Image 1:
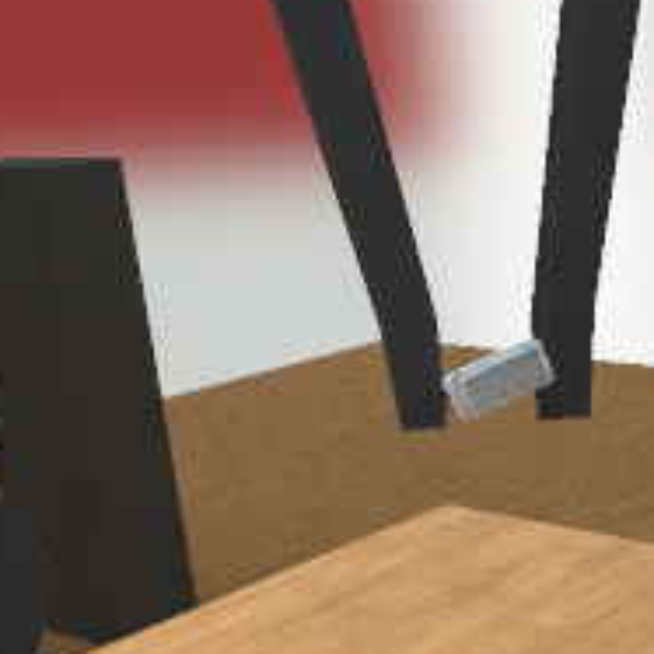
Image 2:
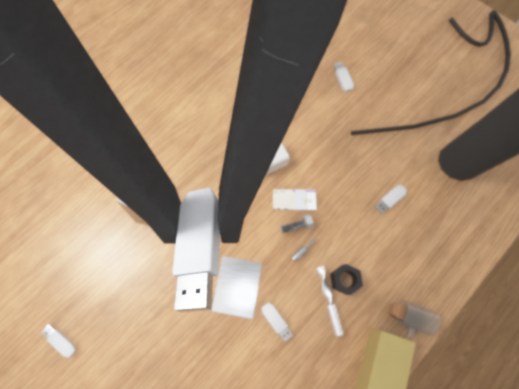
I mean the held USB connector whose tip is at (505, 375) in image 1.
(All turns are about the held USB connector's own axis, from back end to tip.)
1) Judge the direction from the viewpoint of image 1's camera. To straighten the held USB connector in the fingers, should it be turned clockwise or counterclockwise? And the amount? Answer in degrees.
20° clockwise

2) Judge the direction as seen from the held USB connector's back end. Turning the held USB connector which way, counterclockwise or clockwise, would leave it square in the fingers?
counterclockwise

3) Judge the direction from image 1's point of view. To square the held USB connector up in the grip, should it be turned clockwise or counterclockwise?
clockwise

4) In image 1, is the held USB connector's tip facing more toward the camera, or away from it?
toward

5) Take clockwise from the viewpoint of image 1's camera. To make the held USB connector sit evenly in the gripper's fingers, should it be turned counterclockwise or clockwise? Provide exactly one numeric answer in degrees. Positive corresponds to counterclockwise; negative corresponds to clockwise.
-20
